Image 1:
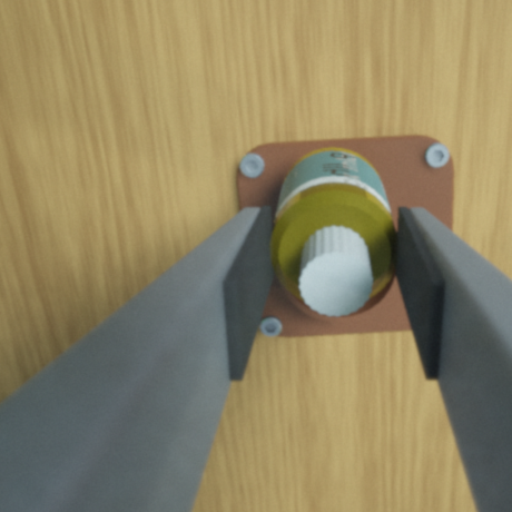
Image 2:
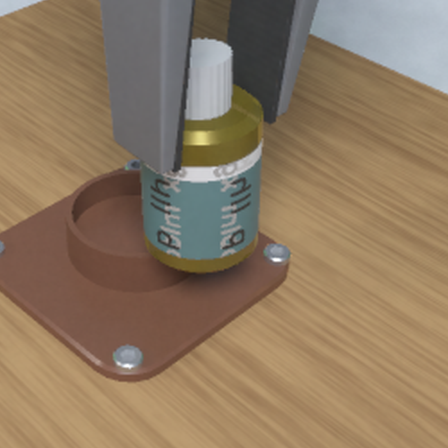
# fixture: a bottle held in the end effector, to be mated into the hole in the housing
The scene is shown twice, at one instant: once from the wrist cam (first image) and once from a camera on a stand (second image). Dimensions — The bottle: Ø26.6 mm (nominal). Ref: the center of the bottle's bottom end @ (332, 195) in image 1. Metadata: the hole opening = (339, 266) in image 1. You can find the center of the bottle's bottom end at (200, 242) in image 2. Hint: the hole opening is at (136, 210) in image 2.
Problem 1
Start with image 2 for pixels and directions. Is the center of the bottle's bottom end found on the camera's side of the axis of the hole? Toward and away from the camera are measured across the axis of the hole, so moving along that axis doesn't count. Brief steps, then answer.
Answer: Image 2: leading end at (200, 242), hole at (136, 210)
Image 1: leading end at (332, 195), hole at (339, 266)
Let g be the gap along the axis, d the offset away from image 2's camera, and s the offset to the right in image 2
s ≈ 16.1 mm
In image 2 it looks -7.3 mm out along the axis: 0.78 g + 0.62 d - 0.03 s = -7.3
In image 1 it looks -1.2 mm across the axis (right is positive): -0.72 d - 0.7 s = -1.2
Solving: g = 2.4 mm, d = -14.0 mm
Answer: Yes
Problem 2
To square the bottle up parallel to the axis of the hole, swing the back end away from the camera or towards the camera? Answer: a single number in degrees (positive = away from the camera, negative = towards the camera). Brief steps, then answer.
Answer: Leading end at (200, 242)
30 mm back along its center line: (200, 133)
If it were straight, that would be at (208, 137)
The difference has a component of 3.8 px away from the camera
At about 2.57 px/mm, that's 3.8 / 2.57 = 1.5 mm
Its back end leans asin(1.5 / 30) = 3° that way, so its leading end points towards the camera
Answer: -3
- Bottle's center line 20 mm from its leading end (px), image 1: (333, 224)
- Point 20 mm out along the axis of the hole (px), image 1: (341, 297)
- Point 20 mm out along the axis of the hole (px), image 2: (137, 145)
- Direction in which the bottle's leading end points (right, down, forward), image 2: [0.08, 0.80, 0.60]
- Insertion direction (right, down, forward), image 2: [0.02, 0.77, 0.64]
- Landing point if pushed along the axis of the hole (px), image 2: (200, 249)
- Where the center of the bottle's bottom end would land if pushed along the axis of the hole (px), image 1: (332, 193)
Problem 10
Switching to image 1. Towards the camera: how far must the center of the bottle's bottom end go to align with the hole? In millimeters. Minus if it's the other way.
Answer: -21.3
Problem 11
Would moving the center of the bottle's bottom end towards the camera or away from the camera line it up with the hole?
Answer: Away
